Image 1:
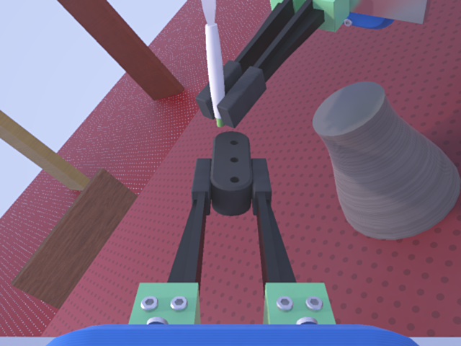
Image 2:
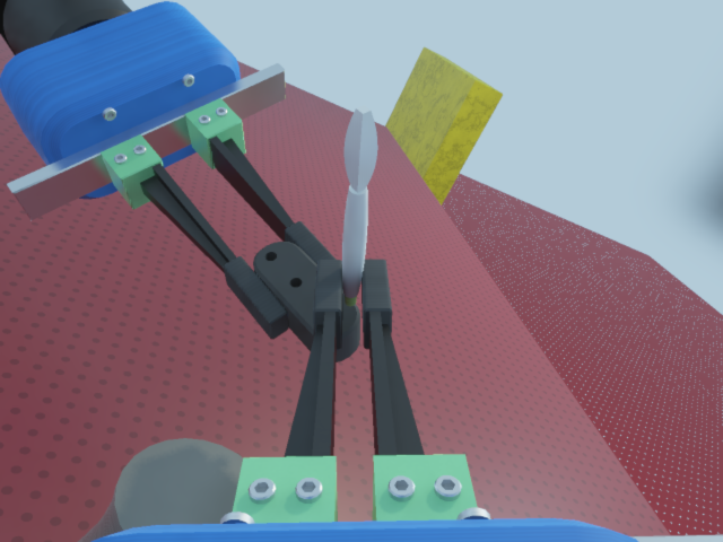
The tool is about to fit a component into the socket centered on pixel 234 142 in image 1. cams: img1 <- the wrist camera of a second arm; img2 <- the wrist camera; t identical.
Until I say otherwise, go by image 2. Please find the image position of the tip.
[350, 301]
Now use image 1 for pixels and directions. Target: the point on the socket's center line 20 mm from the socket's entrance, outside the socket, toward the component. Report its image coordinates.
[234, 106]
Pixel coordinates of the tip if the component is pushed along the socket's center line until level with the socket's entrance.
[221, 135]
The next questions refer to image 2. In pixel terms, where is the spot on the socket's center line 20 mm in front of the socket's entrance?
[319, 274]
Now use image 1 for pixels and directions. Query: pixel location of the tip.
[220, 125]
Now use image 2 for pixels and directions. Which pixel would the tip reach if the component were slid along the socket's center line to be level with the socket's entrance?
[350, 312]
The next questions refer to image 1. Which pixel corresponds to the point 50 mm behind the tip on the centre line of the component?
[211, 22]
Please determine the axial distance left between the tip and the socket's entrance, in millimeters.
6.2 mm
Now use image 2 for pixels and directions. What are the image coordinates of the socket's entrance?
[322, 310]
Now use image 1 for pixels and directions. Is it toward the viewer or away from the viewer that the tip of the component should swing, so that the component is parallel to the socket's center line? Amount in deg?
0°
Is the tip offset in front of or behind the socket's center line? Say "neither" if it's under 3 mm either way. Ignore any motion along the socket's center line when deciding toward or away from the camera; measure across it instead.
behind
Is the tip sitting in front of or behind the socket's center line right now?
behind
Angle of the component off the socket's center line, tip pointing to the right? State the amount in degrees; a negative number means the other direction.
+4
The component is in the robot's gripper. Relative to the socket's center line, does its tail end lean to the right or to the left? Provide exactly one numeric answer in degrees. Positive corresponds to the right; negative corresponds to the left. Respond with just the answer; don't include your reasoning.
-4
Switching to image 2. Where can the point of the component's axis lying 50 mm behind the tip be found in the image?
[358, 185]
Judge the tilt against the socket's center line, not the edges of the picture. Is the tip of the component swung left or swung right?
It's swung left.
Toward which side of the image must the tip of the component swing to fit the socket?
Right
